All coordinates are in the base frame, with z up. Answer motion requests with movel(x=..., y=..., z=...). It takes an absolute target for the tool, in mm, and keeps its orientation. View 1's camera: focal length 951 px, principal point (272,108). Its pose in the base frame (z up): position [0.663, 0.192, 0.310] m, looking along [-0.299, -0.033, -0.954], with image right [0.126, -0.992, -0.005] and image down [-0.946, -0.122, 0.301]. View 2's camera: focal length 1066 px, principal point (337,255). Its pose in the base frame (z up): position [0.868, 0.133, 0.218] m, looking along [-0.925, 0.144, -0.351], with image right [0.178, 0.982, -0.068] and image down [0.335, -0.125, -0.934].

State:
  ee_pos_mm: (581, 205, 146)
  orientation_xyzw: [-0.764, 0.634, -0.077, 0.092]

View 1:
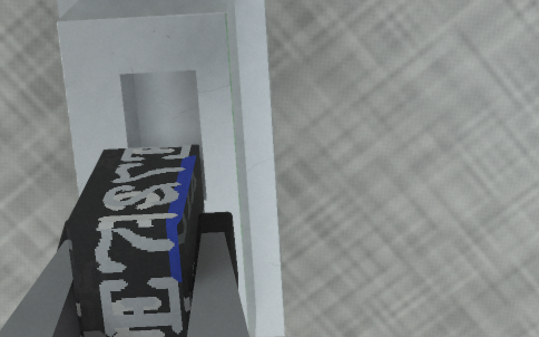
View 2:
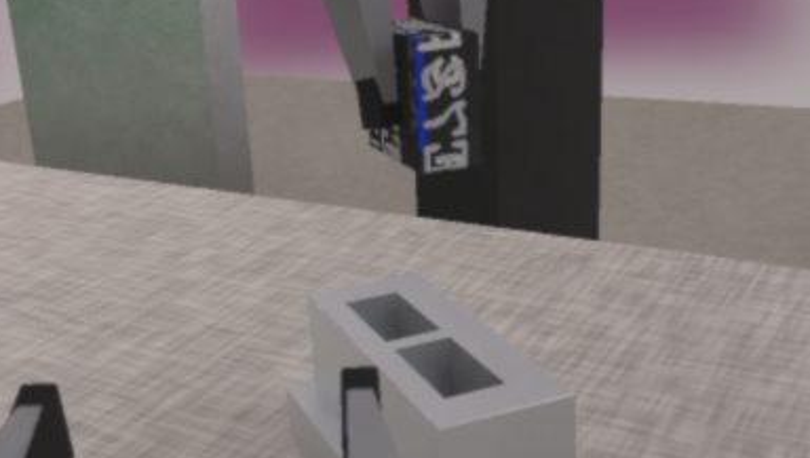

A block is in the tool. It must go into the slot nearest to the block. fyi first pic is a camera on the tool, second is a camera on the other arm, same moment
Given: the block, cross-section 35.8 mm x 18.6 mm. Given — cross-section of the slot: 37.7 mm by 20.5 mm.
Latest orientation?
[-0.764, 0.634, -0.077, 0.092]
